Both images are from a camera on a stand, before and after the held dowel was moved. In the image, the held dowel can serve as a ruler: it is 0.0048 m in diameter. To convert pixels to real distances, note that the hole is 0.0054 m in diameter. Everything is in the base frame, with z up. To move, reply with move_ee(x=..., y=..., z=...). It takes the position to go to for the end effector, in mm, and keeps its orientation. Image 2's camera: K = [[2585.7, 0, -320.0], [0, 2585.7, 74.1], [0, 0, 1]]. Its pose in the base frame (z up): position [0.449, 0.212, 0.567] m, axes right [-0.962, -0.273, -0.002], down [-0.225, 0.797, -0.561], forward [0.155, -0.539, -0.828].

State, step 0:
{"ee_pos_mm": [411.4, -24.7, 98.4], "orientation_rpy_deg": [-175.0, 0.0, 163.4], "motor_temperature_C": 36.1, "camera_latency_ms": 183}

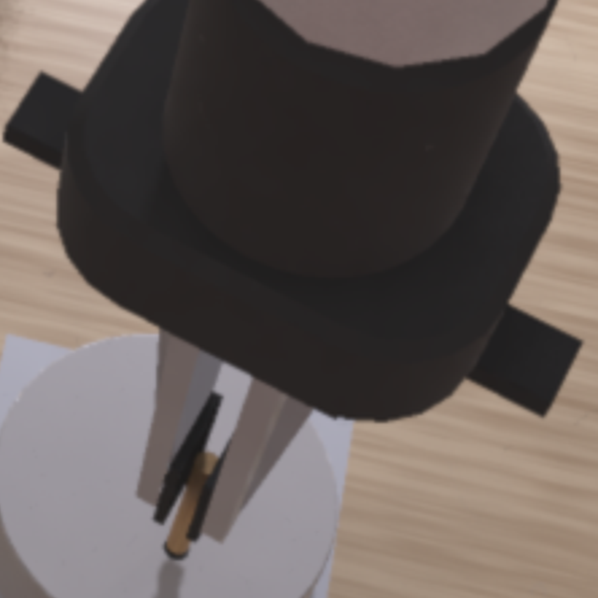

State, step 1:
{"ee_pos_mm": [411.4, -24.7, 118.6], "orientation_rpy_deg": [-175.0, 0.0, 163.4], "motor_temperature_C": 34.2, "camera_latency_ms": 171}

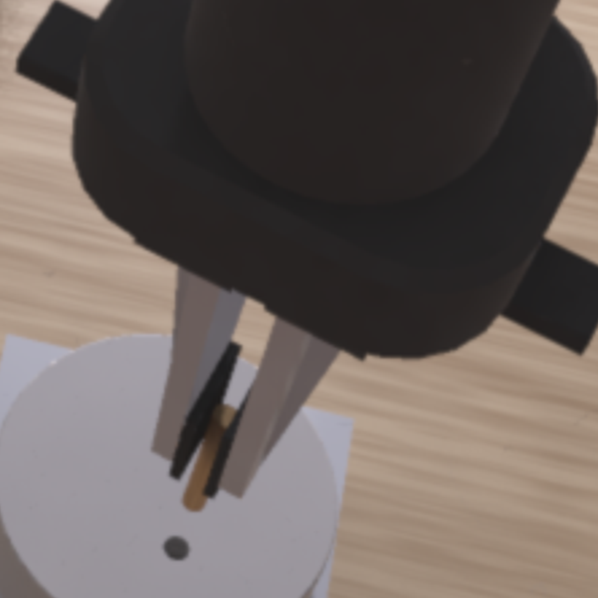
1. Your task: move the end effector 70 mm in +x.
move_ee(x=481.4, y=-24.7, z=118.6)
